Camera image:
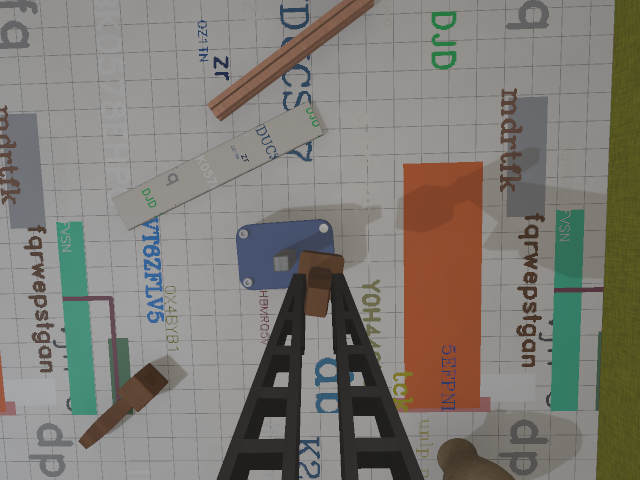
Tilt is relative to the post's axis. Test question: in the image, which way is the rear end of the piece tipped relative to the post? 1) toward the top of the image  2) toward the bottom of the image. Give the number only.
1
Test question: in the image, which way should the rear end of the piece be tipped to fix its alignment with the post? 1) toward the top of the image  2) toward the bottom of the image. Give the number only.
2
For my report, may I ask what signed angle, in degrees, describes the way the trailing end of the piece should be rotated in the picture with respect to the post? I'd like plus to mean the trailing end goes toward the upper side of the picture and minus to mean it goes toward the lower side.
-3°
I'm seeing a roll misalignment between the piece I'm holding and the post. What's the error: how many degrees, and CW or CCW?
12° CW
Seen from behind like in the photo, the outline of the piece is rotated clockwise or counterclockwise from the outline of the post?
clockwise
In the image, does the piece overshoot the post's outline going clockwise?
Yes.
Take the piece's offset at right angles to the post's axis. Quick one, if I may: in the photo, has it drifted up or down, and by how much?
Down, 3.6 mm
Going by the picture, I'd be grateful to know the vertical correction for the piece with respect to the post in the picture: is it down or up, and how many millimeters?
Up, 3.6 mm
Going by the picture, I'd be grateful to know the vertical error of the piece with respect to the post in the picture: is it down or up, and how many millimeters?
Down, 3.6 mm
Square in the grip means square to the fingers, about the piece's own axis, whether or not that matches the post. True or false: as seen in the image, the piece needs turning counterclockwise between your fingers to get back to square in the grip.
True
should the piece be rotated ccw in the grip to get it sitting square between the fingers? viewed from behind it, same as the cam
yes
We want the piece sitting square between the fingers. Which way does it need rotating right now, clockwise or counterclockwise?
It needs rotating counterclockwise, by 8°.
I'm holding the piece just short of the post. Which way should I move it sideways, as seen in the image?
Left.
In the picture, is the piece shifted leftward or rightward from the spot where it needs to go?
It's shifted rightward.
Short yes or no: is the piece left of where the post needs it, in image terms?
No
